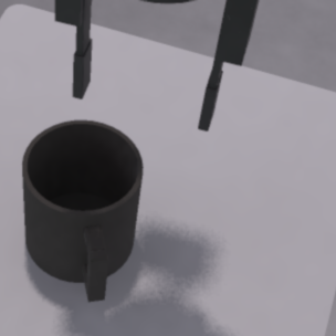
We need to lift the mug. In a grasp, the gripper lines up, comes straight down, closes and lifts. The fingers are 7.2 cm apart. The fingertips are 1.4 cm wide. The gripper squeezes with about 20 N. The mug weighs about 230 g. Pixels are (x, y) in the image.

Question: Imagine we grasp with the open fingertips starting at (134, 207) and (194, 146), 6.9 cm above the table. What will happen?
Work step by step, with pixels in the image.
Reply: Way in: a finger hits the mug at (126, 195).
Answer: A finger hits the mug on the way in.
